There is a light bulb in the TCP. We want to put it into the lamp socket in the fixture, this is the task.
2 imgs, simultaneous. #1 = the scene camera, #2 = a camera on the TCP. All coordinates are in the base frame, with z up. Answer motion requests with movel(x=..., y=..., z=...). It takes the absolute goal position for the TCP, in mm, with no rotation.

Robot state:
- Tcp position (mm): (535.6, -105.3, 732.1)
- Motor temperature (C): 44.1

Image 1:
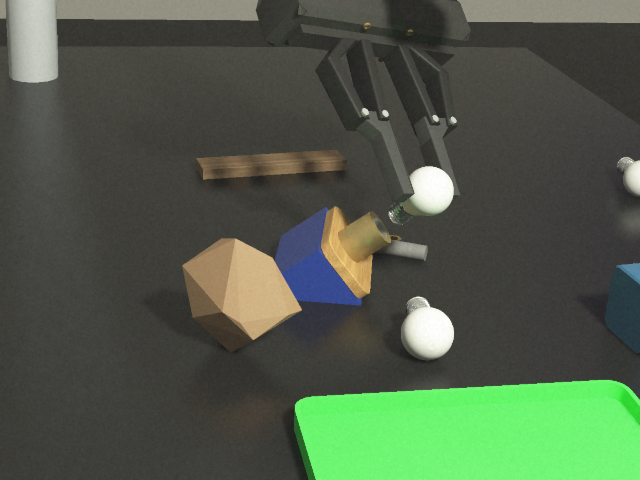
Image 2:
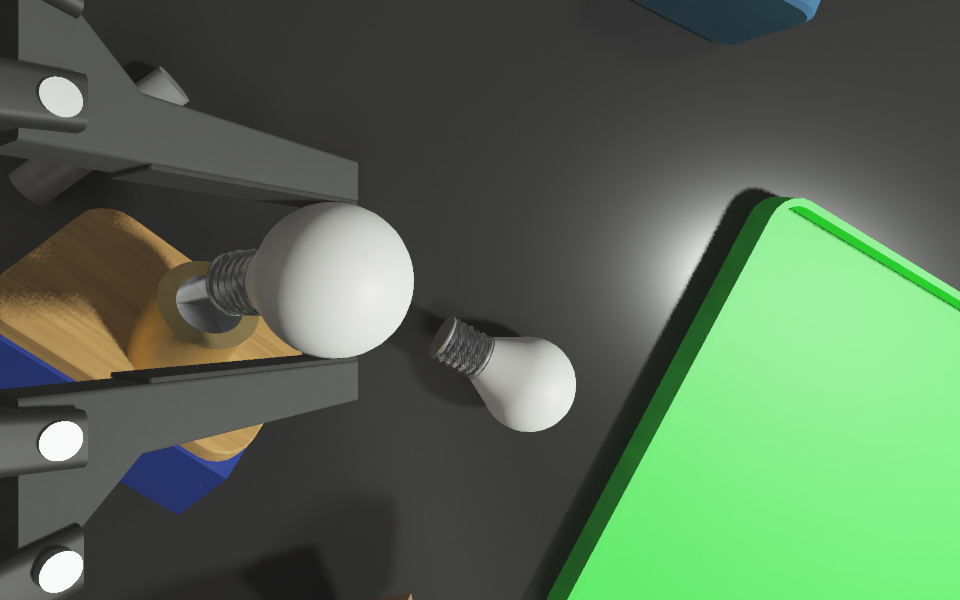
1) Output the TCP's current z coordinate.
732.1 mm
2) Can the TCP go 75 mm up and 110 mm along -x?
movel(x=425.6, y=-105.3, z=807.1)
